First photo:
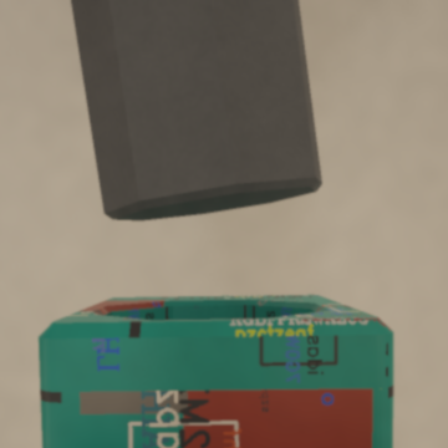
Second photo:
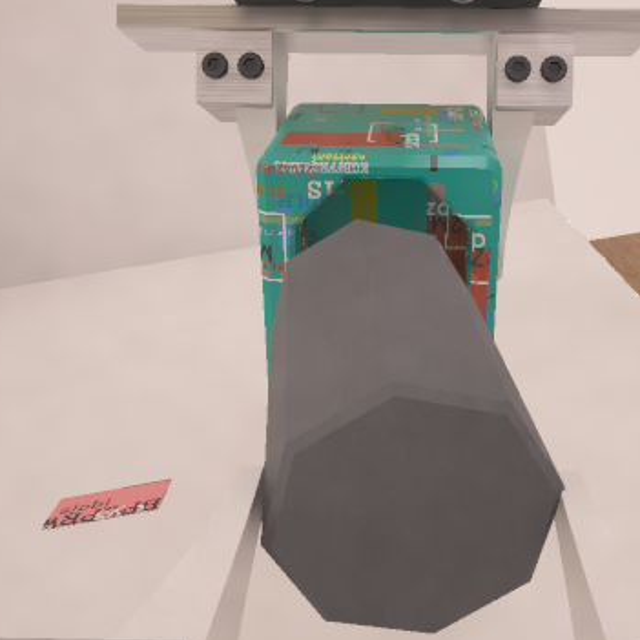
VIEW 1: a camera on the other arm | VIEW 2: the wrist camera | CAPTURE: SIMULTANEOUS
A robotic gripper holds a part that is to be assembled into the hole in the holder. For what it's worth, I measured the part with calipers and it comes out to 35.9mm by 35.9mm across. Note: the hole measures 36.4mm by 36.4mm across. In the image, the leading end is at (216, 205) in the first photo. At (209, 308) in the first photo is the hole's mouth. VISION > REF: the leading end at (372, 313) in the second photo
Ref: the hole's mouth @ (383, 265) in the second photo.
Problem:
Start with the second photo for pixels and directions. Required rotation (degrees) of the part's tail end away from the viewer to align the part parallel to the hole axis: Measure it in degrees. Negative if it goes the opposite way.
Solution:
1
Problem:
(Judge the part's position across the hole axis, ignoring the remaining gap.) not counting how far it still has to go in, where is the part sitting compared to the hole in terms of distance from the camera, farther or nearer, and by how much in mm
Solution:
farther, 3.1 mm
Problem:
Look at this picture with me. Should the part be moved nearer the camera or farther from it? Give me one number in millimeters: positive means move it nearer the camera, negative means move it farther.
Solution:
+3.1 mm
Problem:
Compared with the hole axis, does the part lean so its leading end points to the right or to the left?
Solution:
left
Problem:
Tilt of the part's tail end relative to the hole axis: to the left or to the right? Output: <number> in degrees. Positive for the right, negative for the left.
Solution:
7
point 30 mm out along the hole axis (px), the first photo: (206, 129)
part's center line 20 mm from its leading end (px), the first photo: (200, 89)
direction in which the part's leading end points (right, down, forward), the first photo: [0.14, 0.99, 0.08]
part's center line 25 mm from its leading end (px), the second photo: (384, 373)
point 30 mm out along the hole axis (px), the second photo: (377, 326)
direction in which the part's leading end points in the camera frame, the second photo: [-0.11, -0.38, 0.92]
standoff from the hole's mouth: 17.6 mm
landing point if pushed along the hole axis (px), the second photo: (376, 278)
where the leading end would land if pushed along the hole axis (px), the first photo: (217, 306)
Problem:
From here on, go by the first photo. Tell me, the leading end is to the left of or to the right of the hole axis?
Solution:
right
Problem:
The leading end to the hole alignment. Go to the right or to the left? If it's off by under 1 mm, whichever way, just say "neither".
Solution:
left
